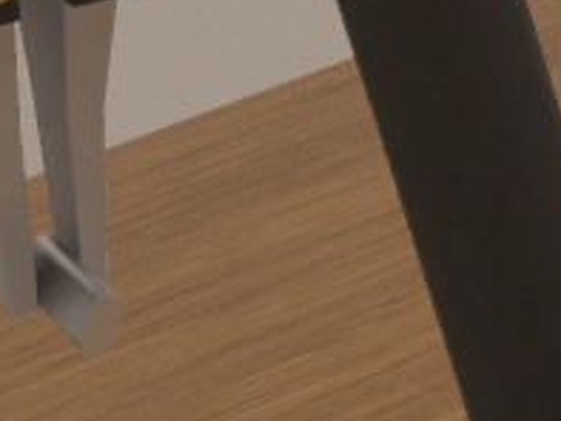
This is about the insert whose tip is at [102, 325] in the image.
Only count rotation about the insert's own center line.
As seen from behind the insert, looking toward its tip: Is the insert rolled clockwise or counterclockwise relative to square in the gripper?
Counterclockwise
